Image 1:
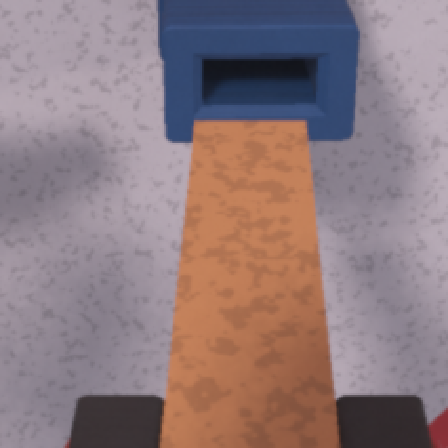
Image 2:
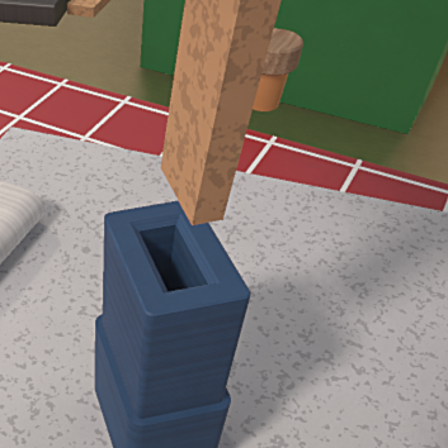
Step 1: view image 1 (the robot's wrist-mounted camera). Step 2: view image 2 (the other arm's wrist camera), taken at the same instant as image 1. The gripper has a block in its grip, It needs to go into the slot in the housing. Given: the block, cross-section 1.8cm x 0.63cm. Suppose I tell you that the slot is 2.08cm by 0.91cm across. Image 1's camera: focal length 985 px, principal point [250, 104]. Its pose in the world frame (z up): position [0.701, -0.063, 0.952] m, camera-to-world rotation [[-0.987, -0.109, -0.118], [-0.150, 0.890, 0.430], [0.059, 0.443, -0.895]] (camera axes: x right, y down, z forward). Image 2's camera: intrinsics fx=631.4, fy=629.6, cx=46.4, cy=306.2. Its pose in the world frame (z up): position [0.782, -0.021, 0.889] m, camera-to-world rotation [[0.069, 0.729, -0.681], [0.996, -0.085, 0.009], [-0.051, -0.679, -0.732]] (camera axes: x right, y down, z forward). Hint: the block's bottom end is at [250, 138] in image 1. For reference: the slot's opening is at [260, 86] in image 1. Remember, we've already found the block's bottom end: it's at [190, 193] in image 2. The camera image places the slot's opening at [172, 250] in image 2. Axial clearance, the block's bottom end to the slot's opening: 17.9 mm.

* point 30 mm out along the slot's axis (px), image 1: [274, 170]
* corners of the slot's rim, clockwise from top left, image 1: [202, 63], [319, 62], [317, 108], [202, 109]
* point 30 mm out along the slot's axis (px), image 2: [187, 132]
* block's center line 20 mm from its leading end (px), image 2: [208, 104]
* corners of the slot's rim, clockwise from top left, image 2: [139, 225], [176, 218], [209, 278], [168, 286]
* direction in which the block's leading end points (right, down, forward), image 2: [0.02, 0.64, 0.77]
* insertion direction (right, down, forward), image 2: [0.05, 0.68, 0.73]
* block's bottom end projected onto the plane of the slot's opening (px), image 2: [181, 258]
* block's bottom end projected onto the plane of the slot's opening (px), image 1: [244, 90]

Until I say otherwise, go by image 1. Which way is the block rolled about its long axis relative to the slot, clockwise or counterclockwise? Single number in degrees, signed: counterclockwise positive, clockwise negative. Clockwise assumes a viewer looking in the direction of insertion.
1

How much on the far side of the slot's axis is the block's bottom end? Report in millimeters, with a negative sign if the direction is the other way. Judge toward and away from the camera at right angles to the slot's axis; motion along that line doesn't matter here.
0.5

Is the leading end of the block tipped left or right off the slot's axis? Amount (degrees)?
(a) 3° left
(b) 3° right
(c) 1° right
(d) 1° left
b

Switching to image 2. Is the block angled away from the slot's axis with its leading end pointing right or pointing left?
left

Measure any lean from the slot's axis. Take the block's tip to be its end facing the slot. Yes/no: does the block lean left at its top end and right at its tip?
no
